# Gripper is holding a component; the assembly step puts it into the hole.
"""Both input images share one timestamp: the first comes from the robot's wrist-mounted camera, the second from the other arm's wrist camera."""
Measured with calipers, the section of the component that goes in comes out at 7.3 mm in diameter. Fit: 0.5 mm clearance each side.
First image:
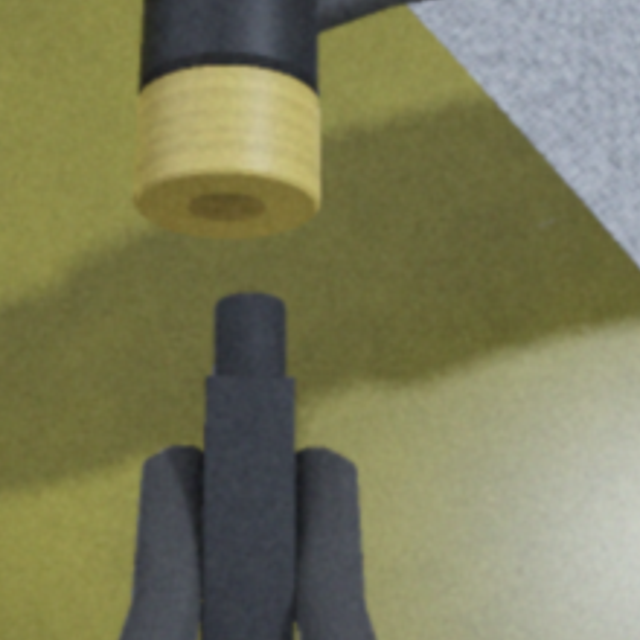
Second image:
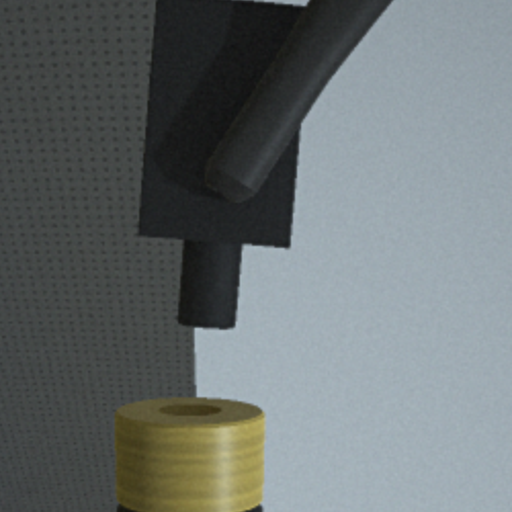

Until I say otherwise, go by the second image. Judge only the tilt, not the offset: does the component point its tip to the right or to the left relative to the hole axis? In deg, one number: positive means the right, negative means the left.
-4
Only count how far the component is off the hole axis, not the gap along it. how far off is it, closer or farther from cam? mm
closer, 2.6 mm
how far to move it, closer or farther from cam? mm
farther, 2.6 mm
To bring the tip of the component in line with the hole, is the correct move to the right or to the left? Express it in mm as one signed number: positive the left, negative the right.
2.0
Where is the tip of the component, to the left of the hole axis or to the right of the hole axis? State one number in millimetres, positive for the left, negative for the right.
-2.0
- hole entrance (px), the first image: [226, 207]
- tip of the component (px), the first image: [250, 305]
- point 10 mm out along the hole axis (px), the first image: [224, 298]
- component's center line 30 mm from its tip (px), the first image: [248, 602]
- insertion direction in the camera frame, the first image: [0.01, -0.97, 0.22]
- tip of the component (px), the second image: [206, 325]
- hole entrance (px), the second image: [189, 409]
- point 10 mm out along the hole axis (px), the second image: [190, 333]
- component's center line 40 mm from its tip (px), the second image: [231, 11]
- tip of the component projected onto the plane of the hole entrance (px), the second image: [205, 413]
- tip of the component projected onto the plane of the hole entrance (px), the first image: [251, 200]
